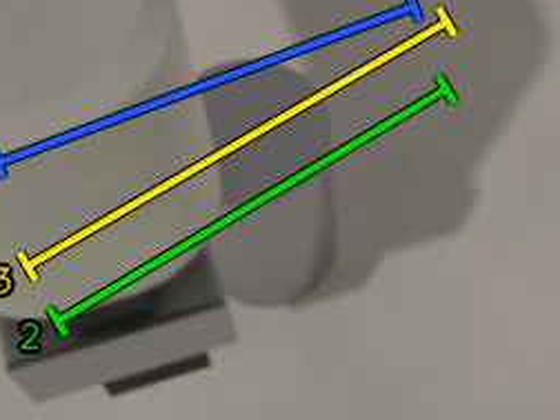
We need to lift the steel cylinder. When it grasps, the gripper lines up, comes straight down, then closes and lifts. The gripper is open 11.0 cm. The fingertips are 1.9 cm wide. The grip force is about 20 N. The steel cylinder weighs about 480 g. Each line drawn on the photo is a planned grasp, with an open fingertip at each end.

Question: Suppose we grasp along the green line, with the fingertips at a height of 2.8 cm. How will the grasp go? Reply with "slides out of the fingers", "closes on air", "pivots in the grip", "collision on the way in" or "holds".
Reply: holds
